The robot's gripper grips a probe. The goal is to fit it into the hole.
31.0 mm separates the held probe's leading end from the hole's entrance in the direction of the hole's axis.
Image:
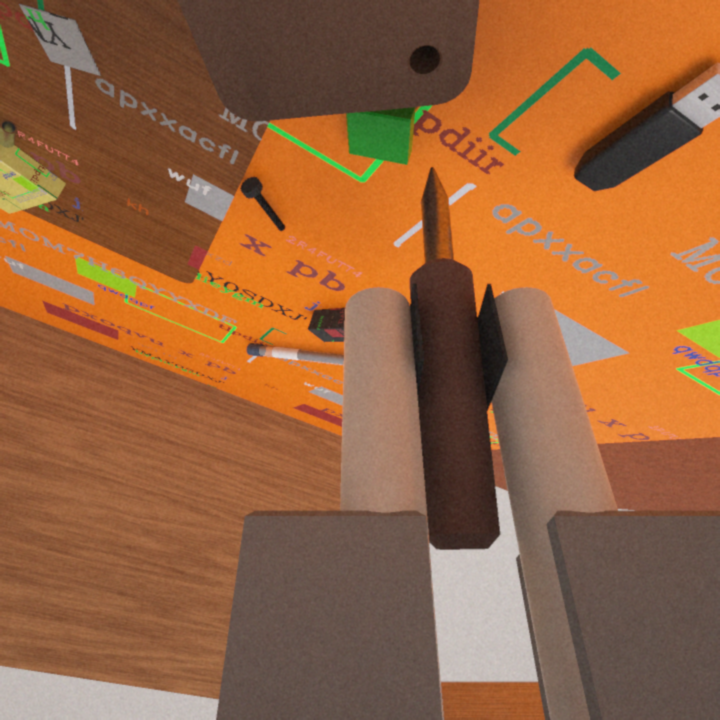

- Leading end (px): [432, 168]
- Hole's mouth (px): [424, 61]
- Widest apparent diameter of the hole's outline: 32 px
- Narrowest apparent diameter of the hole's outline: 27 px
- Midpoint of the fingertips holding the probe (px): [445, 316]
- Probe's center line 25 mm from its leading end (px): [440, 271]
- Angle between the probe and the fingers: 15 degrees

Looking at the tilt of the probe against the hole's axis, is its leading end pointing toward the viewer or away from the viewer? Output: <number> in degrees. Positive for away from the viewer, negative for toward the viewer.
0
